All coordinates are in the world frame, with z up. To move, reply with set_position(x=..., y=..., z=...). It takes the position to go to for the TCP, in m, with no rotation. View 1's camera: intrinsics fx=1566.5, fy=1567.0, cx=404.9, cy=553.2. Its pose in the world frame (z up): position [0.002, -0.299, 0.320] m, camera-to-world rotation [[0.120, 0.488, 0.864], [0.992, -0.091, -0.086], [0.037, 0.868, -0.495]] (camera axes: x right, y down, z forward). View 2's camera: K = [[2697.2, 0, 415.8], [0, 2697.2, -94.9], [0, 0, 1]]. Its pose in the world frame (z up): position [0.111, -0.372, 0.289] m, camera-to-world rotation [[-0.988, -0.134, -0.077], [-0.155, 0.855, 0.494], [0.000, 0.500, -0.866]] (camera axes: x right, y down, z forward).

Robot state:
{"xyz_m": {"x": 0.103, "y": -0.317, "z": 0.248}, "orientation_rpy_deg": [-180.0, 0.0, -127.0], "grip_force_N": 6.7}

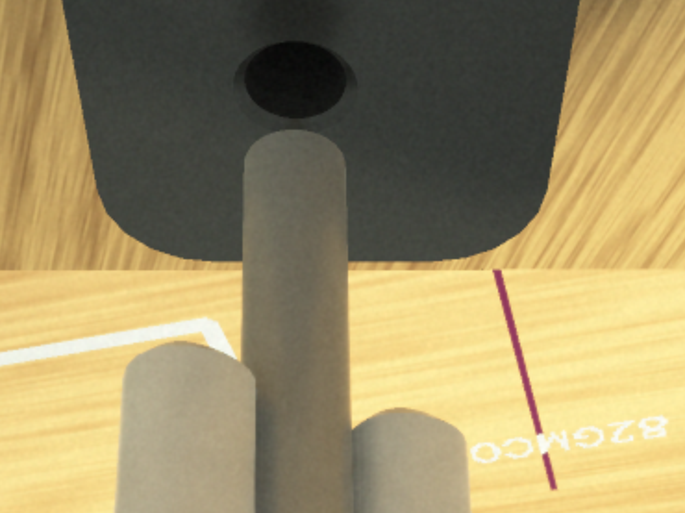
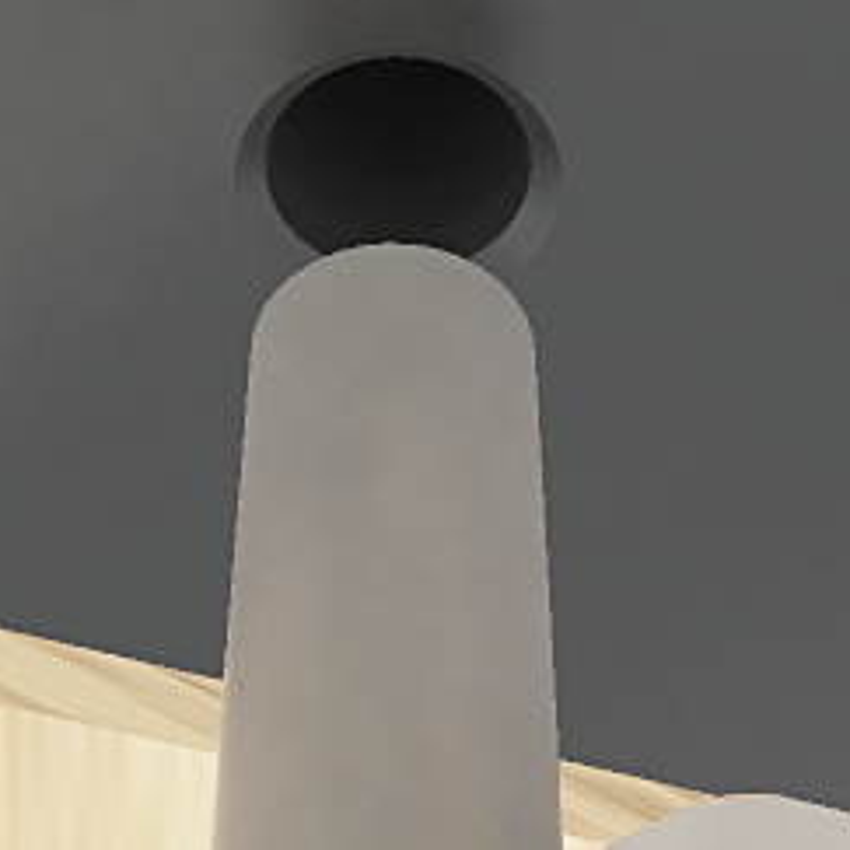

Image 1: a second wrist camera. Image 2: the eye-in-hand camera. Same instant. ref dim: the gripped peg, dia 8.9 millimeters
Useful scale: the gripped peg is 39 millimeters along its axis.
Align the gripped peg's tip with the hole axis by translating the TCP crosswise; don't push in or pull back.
set_position(x=0.103, y=-0.317, z=0.248)

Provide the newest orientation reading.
[-180.0, 0.0, -127.0]
